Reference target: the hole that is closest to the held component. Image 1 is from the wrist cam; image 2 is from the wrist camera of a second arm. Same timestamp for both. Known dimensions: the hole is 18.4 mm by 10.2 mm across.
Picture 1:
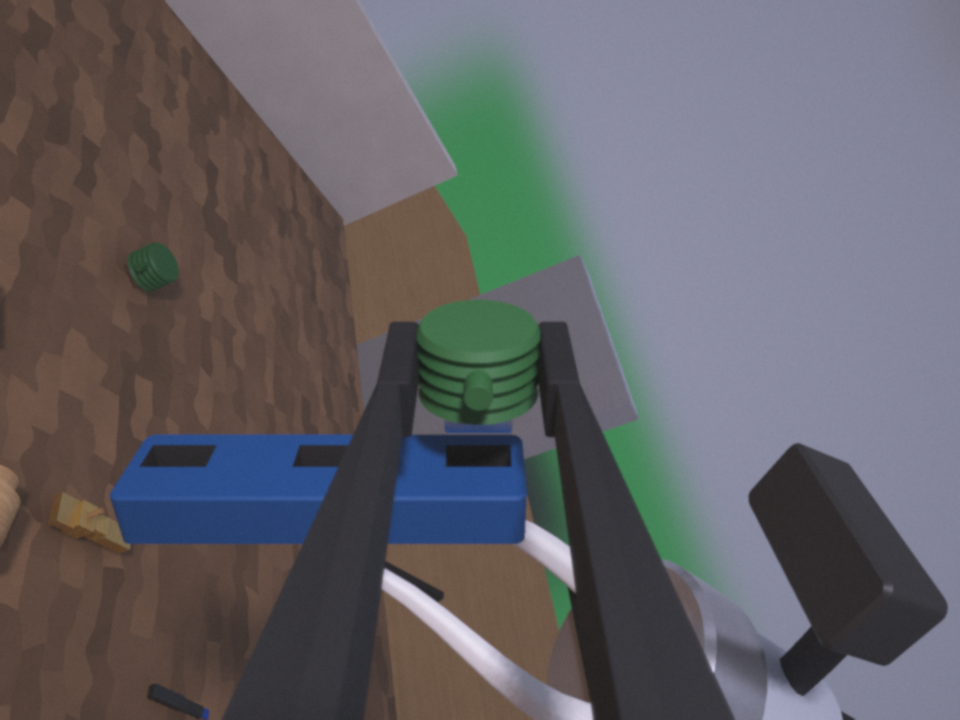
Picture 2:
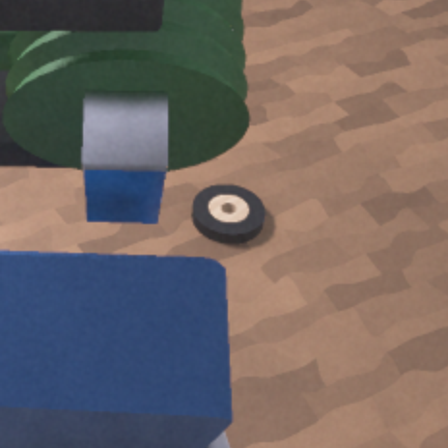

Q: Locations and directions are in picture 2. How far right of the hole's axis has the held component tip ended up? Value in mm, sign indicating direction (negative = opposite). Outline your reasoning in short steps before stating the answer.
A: Tip at (123, 198), hole at (122, 286)
Gap along the axis ≈ 11.2 mm
Pushed straight in, it lands at (122, 286)
Its miss has a component of 0.0 px right
Scale that way ≈ 8.49 px/mm
Offset = 0.0 / 8.49 = 0.0 mm
=> 0.0

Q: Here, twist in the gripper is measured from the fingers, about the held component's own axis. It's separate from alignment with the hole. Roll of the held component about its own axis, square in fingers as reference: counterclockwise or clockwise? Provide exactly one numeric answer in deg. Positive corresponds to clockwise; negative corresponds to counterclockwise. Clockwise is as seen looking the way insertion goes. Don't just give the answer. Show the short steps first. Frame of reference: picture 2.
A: Across its tip, its midline runs from (85, 197) to (161, 199)
Square in the fingers, that would run from (85, 197) to (161, 199)
So it's rolled about 0°
=> 0

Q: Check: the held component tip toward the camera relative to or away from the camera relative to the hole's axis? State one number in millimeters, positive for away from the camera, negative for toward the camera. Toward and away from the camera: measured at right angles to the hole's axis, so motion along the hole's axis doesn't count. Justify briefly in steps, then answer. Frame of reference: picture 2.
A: Picture 2: tip at (123, 198), hole at (122, 286)
Picture 1: tip at (478, 422), hole at (478, 455)
Let g be the gap along the axis, d the offset away from picture 2's camera, and s the offset to the right in picture 2
s ≈ 0.0 mm
In picture 2 it looks 10.8 mm out along the axis: 0.96 g - 0.28 d = 10.8
In picture 1 it looks 0.0 mm across the axis (right is positive): -1.0 d + 0.01 s = 0.0
Solving: g = 11.3 mm, d = 0.0 mm
=> 0.0
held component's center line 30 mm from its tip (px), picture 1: (478, 325)
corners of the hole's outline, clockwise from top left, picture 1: (446, 444), (510, 444), (511, 466), (445, 466)
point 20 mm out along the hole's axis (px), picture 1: (478, 395)
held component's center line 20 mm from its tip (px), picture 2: (125, 61)
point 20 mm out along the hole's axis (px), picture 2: (124, 135)
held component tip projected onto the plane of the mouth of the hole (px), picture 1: (478, 455)

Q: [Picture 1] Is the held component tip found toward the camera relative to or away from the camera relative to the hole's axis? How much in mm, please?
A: 0.0 mm

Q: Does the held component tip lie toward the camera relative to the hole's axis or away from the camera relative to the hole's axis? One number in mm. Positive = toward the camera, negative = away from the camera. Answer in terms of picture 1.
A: 0.0
